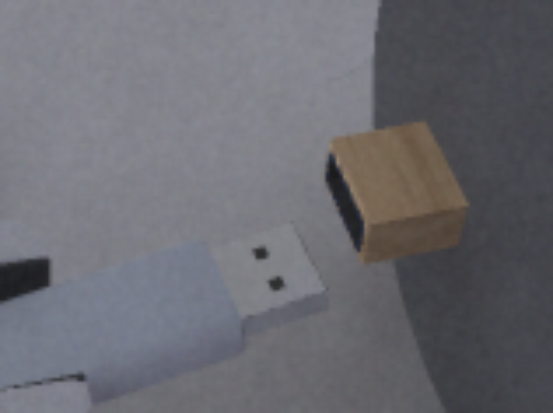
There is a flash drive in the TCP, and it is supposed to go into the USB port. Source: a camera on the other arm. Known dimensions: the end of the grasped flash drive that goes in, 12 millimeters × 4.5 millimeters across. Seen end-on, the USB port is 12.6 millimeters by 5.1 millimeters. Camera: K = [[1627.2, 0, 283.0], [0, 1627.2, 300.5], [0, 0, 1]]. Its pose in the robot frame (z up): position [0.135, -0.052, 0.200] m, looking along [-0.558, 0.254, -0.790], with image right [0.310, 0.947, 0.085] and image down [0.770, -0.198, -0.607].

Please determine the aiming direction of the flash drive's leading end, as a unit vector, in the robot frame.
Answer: [-0.07, 0.99, 0.11]
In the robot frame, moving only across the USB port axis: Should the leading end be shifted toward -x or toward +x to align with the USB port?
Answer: -x
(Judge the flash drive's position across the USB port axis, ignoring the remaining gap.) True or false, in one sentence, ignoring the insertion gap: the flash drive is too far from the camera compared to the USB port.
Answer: False, it is not too far from the camera.
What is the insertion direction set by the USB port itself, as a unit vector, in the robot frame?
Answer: [0.00, 1.00, 0.00]
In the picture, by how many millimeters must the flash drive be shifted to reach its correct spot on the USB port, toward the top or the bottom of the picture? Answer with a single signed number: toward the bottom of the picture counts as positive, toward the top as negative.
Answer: -7.3 mm
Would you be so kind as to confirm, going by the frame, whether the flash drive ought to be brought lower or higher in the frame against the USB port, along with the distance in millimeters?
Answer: Higher, 7.3 mm
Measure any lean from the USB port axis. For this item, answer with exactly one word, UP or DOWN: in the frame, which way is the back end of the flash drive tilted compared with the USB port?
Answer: DOWN
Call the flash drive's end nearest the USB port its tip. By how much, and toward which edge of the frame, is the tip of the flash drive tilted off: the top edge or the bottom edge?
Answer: 7° toward the top edge
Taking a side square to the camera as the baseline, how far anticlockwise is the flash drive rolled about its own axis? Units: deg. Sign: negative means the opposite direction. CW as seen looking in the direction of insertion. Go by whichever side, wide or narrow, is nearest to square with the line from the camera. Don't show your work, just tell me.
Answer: 34
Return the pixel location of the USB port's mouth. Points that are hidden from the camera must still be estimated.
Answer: (344, 201)
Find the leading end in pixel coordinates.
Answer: (309, 265)
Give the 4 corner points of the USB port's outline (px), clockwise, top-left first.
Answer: (331, 155), (362, 224), (358, 248), (327, 180)
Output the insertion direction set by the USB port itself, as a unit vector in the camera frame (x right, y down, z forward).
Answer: [0.95, -0.20, 0.25]
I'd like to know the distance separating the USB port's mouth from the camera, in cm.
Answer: 22.1 cm
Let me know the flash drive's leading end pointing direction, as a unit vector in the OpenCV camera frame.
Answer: [0.93, -0.32, 0.21]
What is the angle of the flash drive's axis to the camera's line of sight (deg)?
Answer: 77
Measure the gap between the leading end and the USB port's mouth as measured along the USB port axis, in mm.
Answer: 8.8
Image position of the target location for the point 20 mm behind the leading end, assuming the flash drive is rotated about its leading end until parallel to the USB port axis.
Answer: (160, 295)
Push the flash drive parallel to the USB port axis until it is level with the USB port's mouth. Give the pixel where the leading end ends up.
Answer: (373, 252)
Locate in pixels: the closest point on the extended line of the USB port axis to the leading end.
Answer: (283, 213)
